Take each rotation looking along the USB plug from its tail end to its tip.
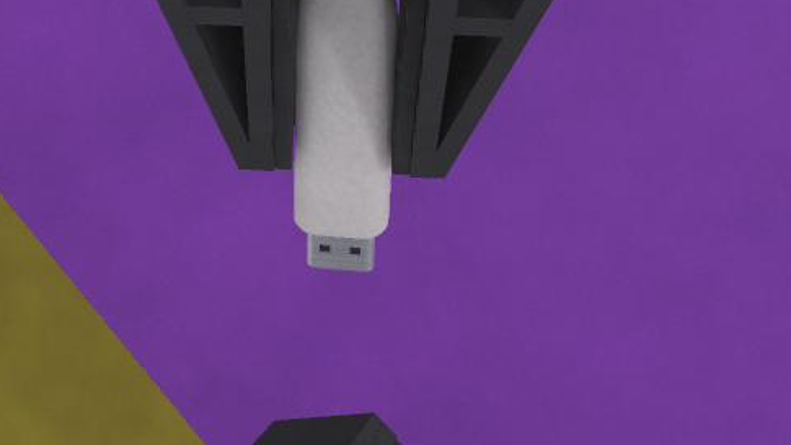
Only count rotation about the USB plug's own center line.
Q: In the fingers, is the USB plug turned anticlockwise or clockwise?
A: clockwise
